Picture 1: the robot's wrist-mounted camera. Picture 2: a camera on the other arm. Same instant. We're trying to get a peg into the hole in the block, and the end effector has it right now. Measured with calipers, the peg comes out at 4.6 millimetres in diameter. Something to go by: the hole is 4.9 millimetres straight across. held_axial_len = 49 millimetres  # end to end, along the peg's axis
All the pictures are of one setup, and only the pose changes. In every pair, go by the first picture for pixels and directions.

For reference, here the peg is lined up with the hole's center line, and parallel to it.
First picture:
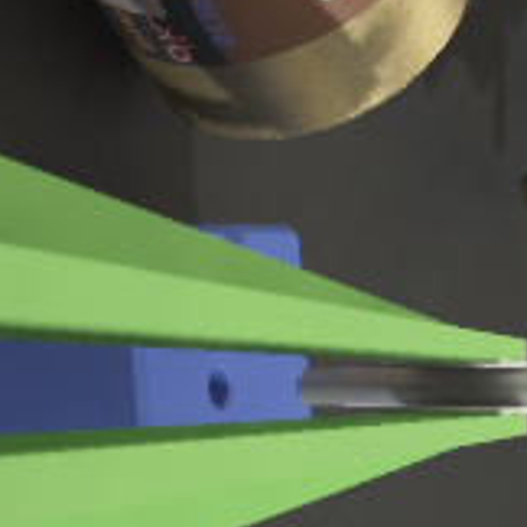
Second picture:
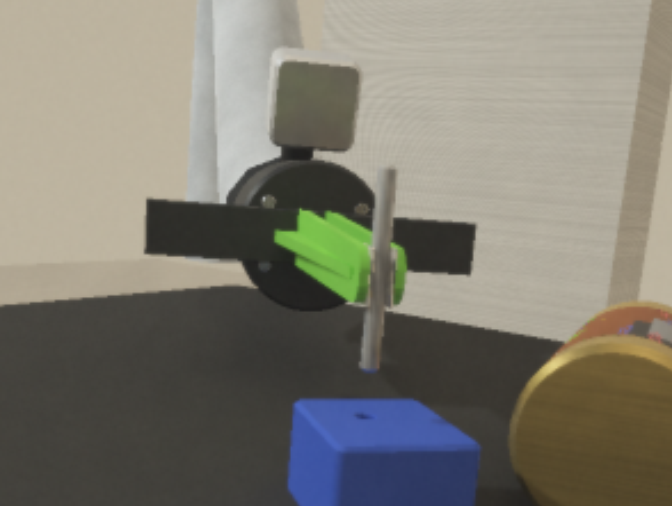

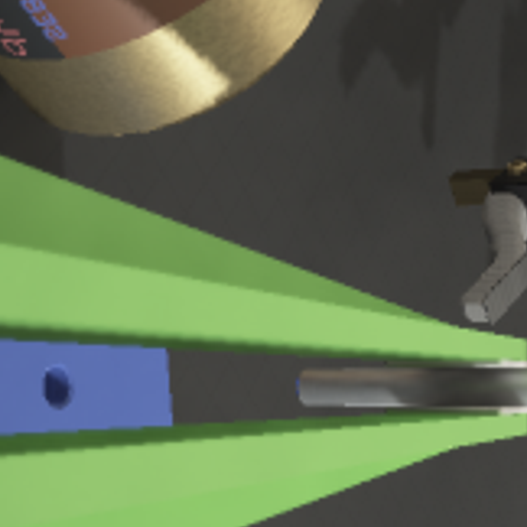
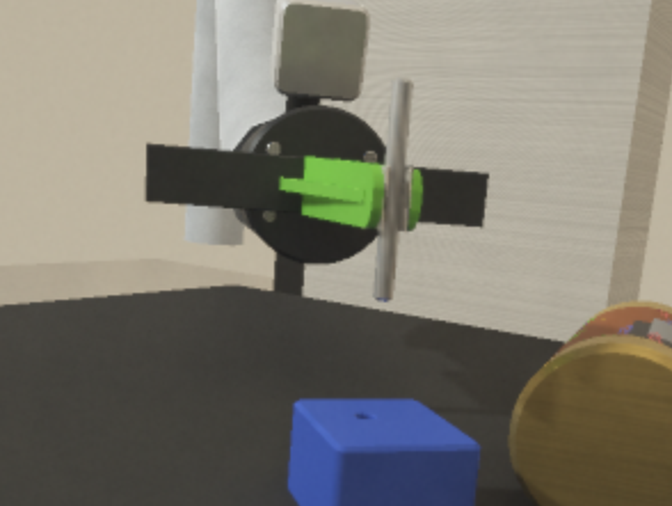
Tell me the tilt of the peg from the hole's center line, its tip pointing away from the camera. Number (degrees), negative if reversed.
0.0

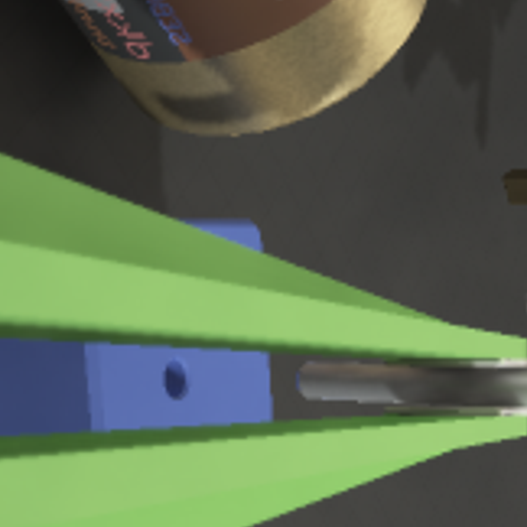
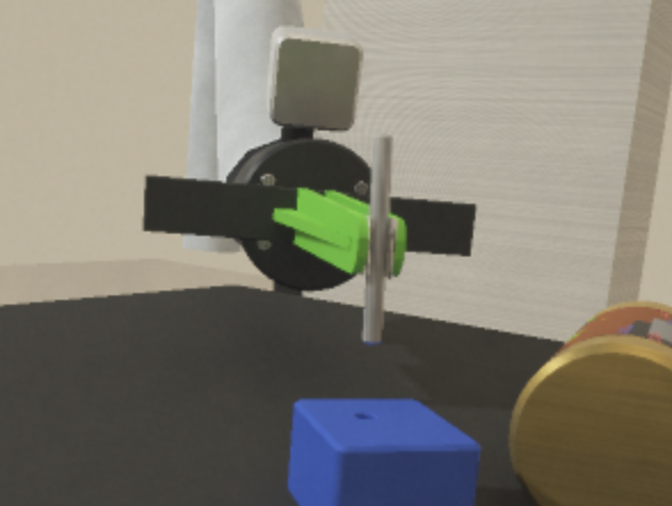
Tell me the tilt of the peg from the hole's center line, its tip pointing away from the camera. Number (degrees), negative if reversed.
1.2
